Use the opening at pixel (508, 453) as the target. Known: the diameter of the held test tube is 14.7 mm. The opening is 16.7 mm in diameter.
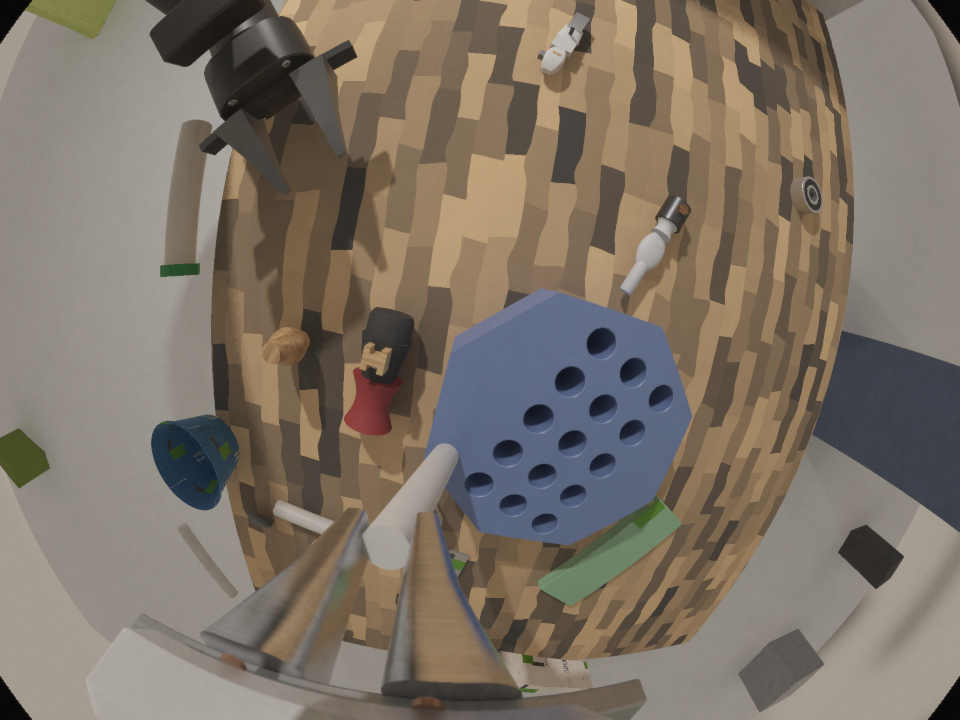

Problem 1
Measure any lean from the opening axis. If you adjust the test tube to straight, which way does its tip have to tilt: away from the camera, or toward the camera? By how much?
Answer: Toward the camera, 14 degrees
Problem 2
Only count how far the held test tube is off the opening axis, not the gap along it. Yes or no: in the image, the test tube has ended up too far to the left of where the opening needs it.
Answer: Yes
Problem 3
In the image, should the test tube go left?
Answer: No
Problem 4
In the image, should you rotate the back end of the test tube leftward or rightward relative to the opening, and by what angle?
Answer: Rightward, 5°
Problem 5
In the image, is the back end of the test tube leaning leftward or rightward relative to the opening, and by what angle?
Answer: Leftward, 5°
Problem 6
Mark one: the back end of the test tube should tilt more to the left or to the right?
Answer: right
